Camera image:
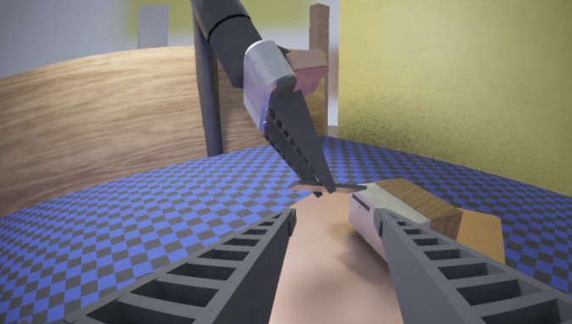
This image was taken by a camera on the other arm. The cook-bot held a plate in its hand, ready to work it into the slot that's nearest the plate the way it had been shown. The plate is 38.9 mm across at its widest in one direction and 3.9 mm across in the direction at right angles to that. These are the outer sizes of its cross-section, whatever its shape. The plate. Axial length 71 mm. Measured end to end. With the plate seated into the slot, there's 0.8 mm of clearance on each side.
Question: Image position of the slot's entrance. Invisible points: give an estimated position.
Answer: (360, 202)
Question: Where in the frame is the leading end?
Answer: (357, 189)
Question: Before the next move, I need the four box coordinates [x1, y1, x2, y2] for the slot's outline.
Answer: [352, 193, 369, 212]
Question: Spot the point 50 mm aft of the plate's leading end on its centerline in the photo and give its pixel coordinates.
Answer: (312, 186)
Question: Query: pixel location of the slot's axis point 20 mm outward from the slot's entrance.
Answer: (343, 204)
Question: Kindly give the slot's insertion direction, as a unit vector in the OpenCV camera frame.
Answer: [0.93, -0.12, 0.35]
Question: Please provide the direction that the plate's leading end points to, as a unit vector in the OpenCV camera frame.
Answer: [0.91, 0.06, 0.40]
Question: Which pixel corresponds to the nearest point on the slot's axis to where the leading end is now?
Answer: (357, 202)
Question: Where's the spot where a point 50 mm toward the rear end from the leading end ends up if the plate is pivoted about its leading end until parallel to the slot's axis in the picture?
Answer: (311, 196)
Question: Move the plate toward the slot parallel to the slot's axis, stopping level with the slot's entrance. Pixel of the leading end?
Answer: (360, 189)
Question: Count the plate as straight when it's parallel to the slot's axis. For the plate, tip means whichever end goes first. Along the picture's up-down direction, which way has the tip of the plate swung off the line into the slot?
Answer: Downward
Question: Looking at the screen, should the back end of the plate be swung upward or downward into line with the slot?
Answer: downward
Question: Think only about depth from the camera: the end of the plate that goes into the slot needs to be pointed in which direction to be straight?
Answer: Toward the camera
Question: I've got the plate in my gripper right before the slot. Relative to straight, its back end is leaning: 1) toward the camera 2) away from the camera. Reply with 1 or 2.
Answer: 1
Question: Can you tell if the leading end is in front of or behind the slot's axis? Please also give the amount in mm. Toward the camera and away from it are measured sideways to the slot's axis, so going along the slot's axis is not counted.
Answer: Unclear from this view: somewhere between 12.0 mm in front and 1.0 mm in front. A closer look or another angle would help.
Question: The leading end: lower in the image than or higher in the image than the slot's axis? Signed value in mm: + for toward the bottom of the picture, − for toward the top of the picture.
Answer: -13.2
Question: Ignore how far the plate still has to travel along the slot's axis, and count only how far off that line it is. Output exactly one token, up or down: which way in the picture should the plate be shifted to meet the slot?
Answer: down
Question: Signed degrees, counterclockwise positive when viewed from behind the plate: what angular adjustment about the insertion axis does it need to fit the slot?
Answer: -26.9
